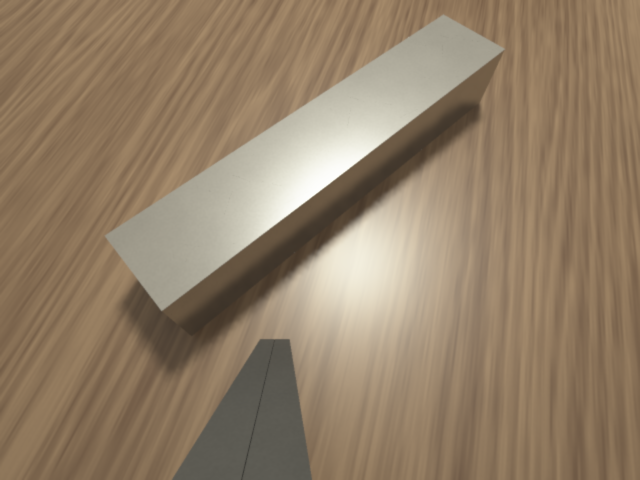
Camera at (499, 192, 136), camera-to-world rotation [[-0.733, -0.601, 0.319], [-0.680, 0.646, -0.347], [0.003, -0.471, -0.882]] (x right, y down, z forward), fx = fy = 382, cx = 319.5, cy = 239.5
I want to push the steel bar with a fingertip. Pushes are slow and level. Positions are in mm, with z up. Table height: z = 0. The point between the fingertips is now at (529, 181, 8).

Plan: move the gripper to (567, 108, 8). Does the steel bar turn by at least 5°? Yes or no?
Yes

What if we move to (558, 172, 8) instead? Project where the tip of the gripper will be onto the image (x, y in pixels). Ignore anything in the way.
(238, 272)

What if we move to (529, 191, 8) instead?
(253, 370)
